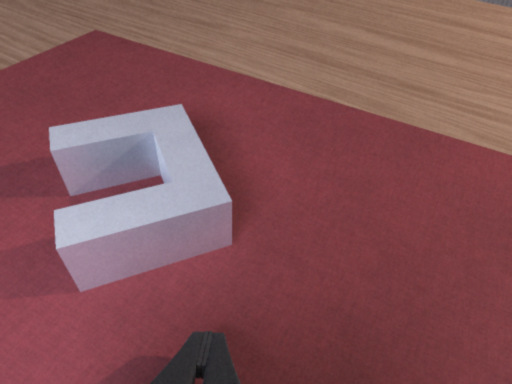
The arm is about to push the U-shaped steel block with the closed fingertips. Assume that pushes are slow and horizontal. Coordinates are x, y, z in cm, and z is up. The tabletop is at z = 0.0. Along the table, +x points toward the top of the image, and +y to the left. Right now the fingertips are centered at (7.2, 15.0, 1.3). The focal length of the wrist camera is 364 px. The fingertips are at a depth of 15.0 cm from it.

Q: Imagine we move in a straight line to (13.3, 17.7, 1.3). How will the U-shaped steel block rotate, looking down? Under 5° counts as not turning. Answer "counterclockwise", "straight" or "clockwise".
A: straight

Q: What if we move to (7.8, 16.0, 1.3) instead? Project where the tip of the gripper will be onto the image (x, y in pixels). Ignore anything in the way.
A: (186, 322)
